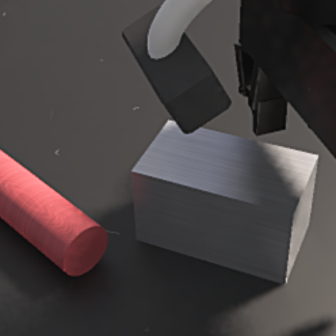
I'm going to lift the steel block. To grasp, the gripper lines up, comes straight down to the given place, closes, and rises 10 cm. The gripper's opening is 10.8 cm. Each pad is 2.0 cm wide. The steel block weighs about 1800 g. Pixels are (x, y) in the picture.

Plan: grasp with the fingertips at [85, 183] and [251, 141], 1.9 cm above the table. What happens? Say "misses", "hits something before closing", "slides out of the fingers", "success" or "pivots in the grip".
slides out of the fingers
